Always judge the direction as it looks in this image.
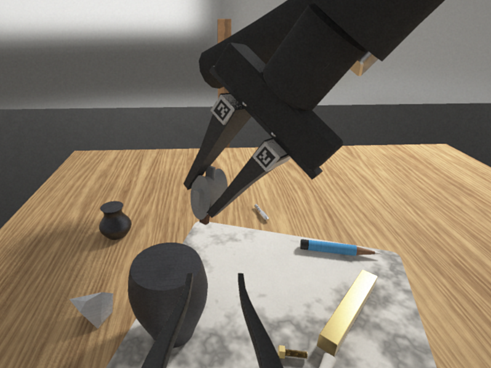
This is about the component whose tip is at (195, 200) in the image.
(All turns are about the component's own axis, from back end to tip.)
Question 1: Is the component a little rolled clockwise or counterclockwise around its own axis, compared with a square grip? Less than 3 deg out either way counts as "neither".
Counterclockwise
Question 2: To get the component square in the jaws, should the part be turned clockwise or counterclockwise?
Clockwise
